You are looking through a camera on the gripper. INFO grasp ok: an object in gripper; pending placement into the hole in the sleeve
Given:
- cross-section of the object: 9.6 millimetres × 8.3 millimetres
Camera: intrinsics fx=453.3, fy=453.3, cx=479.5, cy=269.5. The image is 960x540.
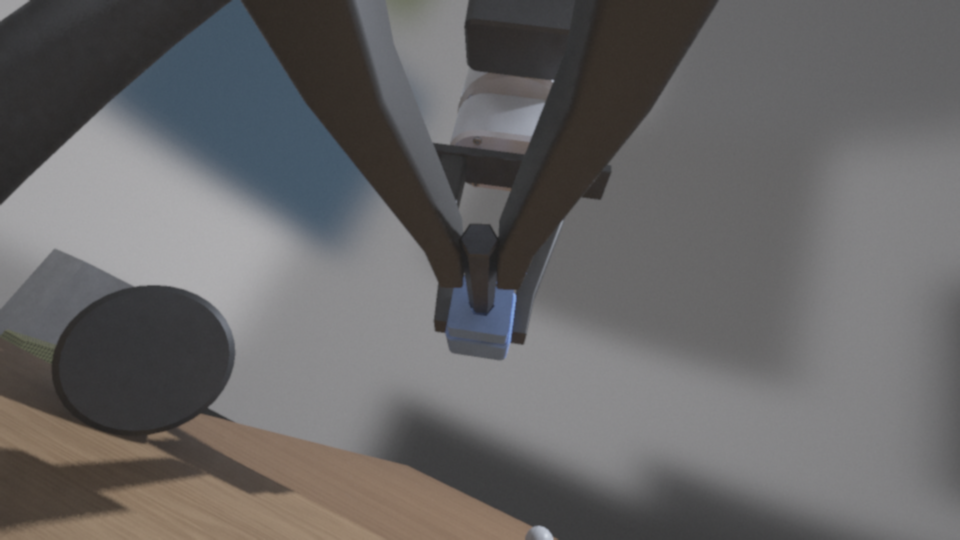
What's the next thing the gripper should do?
Swing the object's rear end 7 degrees away from the viewer, pivoting on its tip. Turn it 6 degrees clockwise, as seen from its rear end. Then push it straight in.
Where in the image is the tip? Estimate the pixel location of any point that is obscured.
(481, 302)
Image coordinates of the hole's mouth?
(481, 304)
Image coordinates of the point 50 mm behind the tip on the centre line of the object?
(480, 264)
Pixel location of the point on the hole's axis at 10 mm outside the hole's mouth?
(481, 295)
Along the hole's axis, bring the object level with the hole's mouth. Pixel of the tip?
(481, 303)
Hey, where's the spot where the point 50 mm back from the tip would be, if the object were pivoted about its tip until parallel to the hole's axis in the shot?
(483, 242)
